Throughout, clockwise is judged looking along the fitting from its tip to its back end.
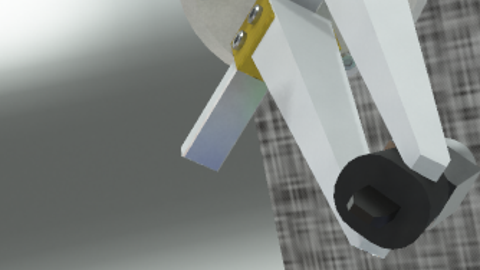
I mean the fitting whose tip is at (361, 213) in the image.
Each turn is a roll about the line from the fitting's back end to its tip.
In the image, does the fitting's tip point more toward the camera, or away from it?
toward
